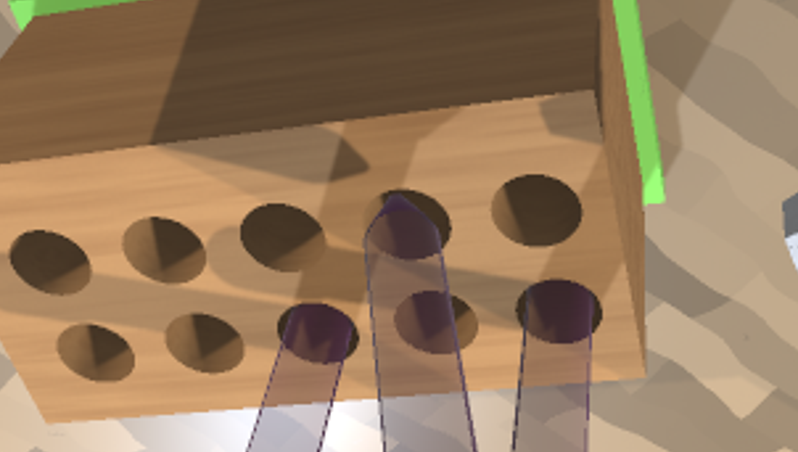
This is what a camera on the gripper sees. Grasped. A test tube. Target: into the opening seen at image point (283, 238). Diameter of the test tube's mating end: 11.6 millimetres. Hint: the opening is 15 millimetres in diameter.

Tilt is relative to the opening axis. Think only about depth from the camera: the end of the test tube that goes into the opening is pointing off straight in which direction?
Away from the camera
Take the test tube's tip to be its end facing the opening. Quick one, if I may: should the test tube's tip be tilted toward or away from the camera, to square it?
Toward
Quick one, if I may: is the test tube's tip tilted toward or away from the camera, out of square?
Away
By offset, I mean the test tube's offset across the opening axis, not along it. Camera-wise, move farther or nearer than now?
Farther
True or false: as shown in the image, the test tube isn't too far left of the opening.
True
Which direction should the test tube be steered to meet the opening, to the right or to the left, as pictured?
It should be steered to the left.
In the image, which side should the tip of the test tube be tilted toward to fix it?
Right
